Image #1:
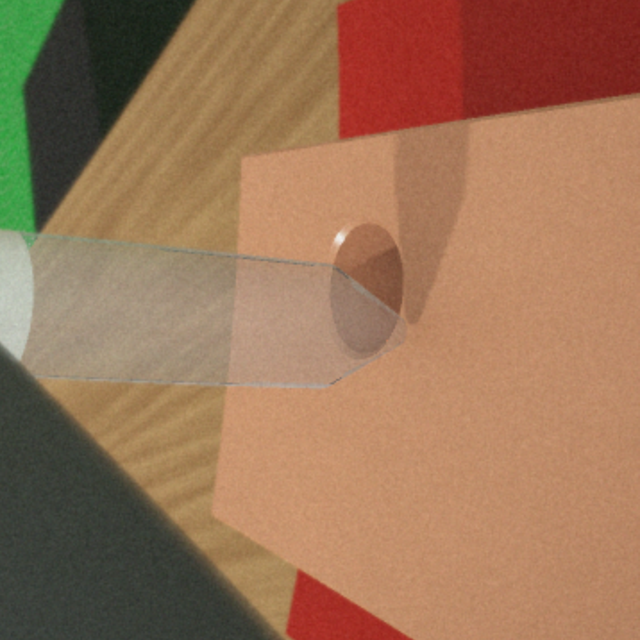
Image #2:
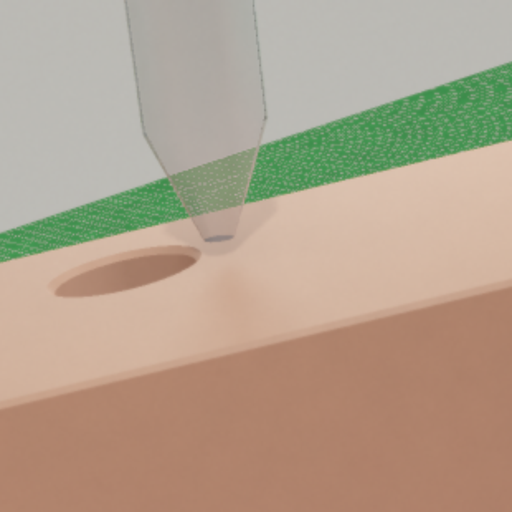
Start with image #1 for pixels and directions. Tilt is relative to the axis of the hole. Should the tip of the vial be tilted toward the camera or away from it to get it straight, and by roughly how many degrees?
Toward the camera, 5°

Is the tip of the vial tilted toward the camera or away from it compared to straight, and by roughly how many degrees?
Away from the camera, 5°

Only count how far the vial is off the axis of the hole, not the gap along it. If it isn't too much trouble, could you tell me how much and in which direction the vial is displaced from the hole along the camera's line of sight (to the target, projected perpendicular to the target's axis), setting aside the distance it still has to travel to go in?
11.1 mm toward the camera

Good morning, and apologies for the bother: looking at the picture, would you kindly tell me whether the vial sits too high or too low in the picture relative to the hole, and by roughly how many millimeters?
Too low, by 5.1 mm

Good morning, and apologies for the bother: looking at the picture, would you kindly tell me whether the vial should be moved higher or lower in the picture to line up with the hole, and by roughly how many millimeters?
Higher, by 5.1 mm

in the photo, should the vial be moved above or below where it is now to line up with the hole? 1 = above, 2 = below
1
